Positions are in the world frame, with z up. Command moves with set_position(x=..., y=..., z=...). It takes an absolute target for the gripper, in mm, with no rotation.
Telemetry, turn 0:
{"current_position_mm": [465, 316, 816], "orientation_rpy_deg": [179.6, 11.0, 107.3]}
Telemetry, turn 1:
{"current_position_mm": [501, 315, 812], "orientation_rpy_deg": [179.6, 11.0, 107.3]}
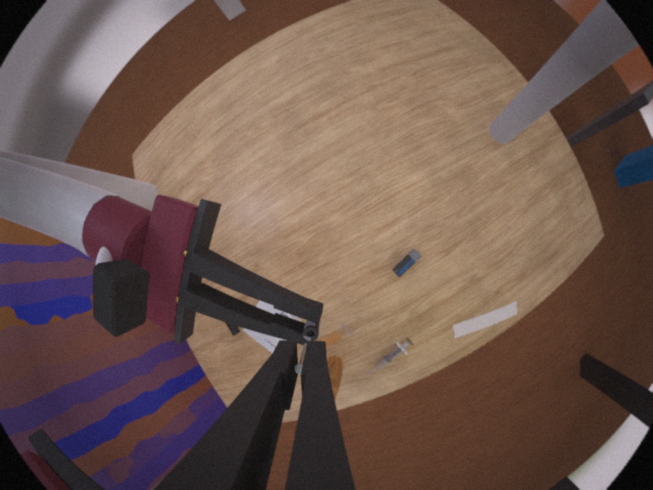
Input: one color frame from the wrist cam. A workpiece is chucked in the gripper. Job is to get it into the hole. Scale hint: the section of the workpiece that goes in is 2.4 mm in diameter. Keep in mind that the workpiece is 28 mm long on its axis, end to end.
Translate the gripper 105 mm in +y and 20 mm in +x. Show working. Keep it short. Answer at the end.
Now at [501, 315, 812]
Move by [20, 105, 0]
x: 501 + 20 = 521
y: 315 + 105 = 420
z: 812 + 0 = 812
=> set_position(x=521, y=420, z=812)
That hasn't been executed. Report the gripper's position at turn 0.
[465, 316, 816]
